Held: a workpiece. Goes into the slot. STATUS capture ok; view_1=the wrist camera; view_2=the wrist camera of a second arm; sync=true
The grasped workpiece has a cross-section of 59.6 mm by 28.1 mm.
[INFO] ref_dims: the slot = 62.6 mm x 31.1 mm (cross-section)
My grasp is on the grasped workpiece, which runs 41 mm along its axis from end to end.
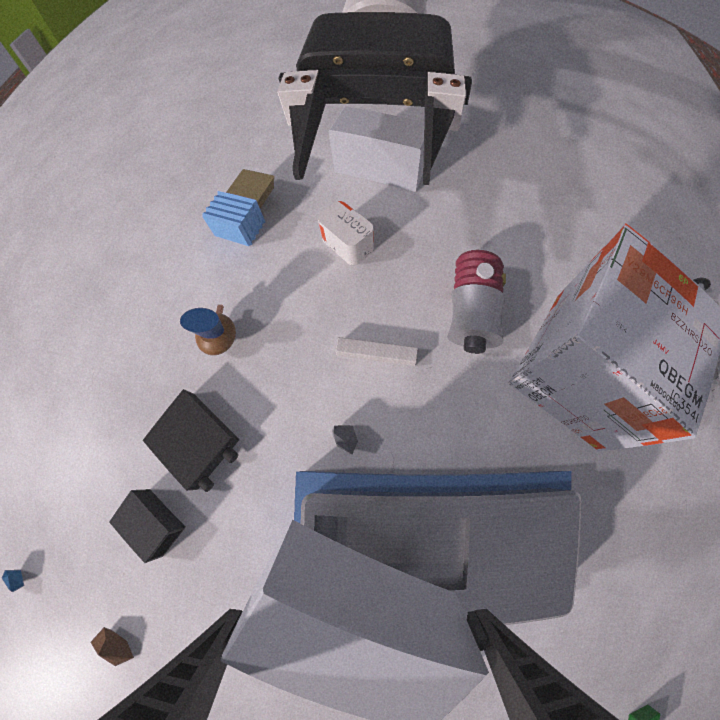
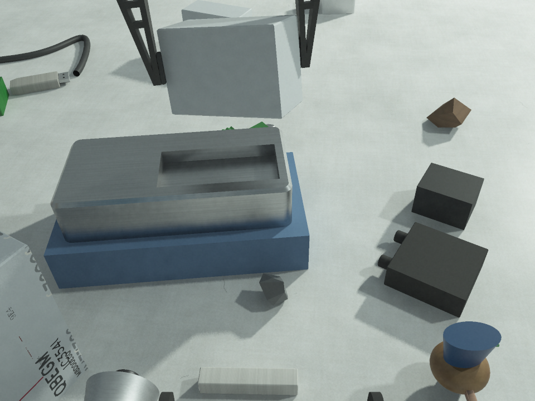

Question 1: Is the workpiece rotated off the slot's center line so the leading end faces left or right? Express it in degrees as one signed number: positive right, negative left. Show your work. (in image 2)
Leading end at (237, 108)
30 mm back along its center line: (229, 47)
If it were straight, that would be at (233, 51)
The difference has a component of 2.6 px left
At about 2.13 px/mm, that's 2.6 / 2.13 = 1.2 mm
Its rear end leans asin(1.2 / 30) = 2° that way, so its leading end points right
Answer: 2
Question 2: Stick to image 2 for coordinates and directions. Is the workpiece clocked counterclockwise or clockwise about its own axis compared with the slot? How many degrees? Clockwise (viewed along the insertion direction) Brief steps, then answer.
Across its leading end, its midline runs from (188, 106) to (291, 110)
Matched to the slot, that would run from (179, 114) to (295, 101)
So it's rolled about 27° clockwise
Answer: Clockwise, 27°
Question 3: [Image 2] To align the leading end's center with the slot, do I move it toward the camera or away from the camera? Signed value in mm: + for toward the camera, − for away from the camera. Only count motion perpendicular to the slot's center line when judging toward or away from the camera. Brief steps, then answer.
Image 2: leading end at (237, 108), slot at (218, 164)
Image 1: leading end at (356, 591), slot at (391, 555)
Let g be the gap along the axis, d the offset away from image 2's camera, and s the offset to the right in image 2
s ≈ 12.5 mm
In image 2 it looks 27.1 mm out along the axis: 0.8 g + 0.6 d - 0.02 s = 27.1
In image 1 it looks 10.4 mm out along the axis: 0.24 g + 0.96 d - 0.16 s = 10.4
Solving: g = 30.2 mm, d = 5.4 mm
Answer: 5.4
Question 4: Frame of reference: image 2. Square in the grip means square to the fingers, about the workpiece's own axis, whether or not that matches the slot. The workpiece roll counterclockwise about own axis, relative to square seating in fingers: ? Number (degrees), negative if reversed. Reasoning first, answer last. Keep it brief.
Across its leading end, its midline runs from (188, 106) to (291, 110)
Square in the fingers, that would run from (179, 115) to (294, 101)
So it's rolled about 29° clockwise
Answer: -29
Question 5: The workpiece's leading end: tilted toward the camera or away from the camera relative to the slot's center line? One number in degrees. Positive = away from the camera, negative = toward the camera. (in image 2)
-15
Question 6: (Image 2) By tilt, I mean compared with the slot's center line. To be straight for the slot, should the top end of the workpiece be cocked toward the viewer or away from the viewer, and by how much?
Toward the viewer, 15°
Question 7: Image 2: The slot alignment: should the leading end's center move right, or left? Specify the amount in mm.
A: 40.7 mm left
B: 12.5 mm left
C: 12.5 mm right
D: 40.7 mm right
B
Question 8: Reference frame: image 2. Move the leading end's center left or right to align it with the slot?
Left
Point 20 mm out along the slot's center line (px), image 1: (393, 568)
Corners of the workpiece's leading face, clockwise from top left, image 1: (293, 521), (452, 592), (410, 646), (259, 581)
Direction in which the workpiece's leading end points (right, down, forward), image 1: [0.00, 0.01, 1.00]
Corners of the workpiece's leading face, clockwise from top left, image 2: (174, 114), (200, 99), (301, 101), (281, 118)
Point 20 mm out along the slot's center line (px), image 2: (214, 133)
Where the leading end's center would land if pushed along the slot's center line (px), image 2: (241, 156)
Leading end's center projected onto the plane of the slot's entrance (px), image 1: (360, 568)
